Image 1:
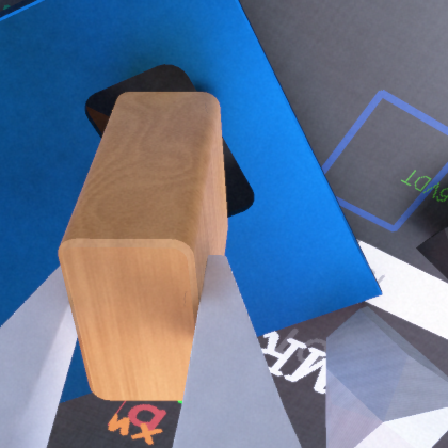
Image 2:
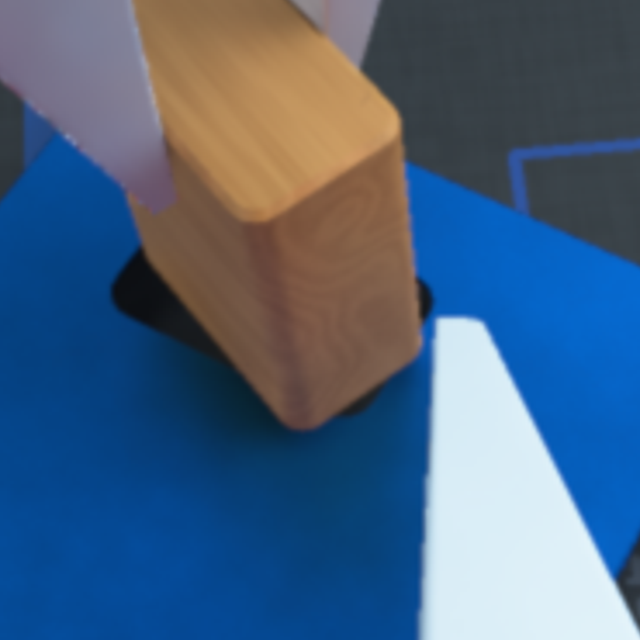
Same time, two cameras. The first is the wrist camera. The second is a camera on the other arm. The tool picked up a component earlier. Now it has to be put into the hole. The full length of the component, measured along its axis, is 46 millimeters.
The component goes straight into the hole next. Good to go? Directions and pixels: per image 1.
Not yet. Swing the component's tail end 2° right, pivoting on its leading end. Roll it 23° counterclockwise, as seen from its tail end. Shift the component 0.8 mm left and 1.6 mm closer to the camera. Then guide it straight in.
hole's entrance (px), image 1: (173, 155)
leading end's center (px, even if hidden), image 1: (175, 167)
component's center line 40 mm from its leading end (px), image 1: (143, 302)
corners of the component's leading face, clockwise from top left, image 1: (119, 93), (214, 93), (224, 232), (140, 231)
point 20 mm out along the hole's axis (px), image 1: (163, 214)
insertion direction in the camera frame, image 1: [-0.03, -0.62, 0.78]
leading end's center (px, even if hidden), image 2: (282, 297)
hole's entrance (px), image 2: (272, 295)
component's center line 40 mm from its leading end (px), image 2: (238, 101)
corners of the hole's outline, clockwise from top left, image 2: (194, 172), (446, 289), (356, 429), (96, 301)
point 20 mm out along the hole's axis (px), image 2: (256, 202)
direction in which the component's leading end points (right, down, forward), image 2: [0.02, 0.49, 0.87]
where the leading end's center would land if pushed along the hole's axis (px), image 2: (283, 304)
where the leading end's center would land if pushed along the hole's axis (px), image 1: (176, 163)
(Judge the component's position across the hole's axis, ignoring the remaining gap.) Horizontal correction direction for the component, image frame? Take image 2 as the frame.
left
